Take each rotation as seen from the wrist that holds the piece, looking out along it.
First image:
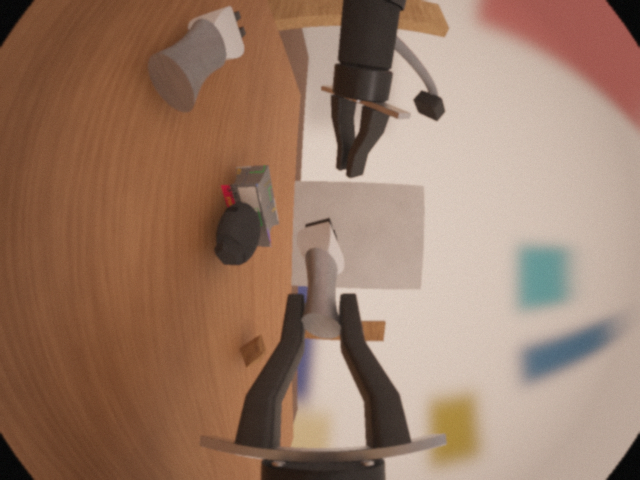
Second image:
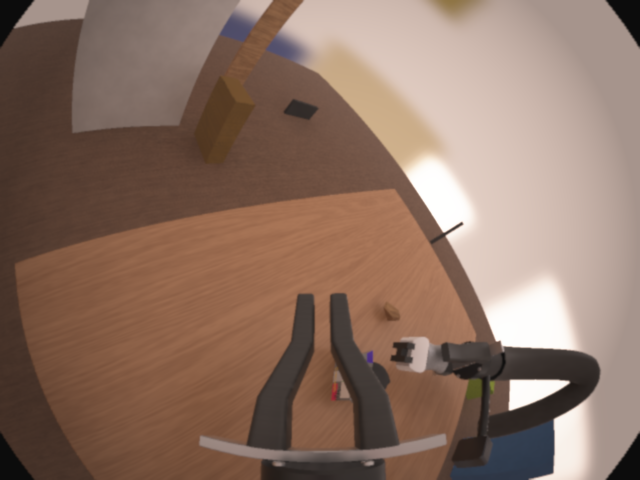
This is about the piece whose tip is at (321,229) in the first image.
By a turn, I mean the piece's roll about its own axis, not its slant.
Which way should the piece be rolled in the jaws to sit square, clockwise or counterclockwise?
Clockwise
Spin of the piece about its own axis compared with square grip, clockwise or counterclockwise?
Counterclockwise
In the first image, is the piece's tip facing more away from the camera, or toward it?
Away
